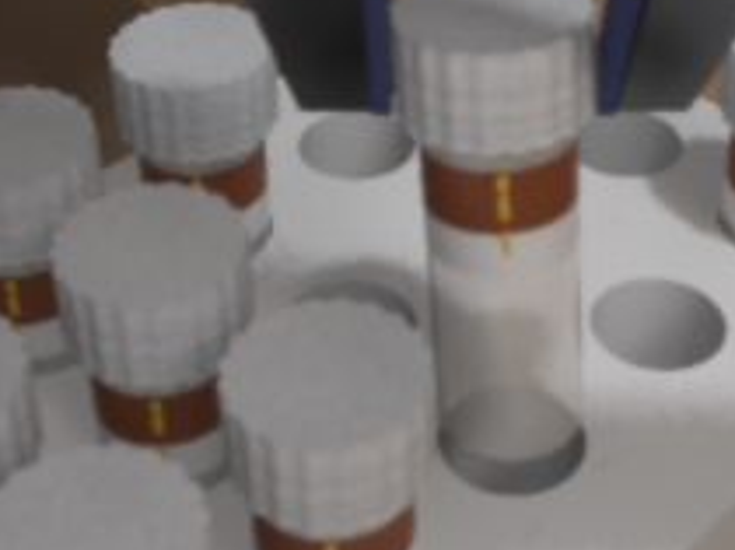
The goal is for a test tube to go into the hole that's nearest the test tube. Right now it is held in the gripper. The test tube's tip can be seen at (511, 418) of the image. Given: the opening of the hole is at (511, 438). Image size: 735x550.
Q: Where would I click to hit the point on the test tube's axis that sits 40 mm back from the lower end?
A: (493, 49)
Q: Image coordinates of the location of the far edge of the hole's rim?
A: (513, 386)
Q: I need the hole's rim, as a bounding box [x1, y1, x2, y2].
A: [438, 386, 586, 495]
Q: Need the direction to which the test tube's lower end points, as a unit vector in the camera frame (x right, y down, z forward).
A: [0.06, 0.88, 0.47]
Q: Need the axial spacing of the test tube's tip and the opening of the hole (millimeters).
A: 2.0 mm
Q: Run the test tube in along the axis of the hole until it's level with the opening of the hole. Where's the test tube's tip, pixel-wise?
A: (511, 433)
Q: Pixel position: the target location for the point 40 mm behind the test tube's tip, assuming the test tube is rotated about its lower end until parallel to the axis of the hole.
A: (523, 69)
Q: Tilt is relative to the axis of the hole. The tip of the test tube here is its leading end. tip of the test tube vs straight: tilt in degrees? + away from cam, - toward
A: -5°
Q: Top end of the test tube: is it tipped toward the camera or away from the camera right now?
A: away
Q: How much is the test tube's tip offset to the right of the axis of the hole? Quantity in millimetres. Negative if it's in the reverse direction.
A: -0.1
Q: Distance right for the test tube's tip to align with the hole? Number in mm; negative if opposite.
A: 0.1
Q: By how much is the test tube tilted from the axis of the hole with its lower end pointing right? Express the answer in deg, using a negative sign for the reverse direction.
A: 4
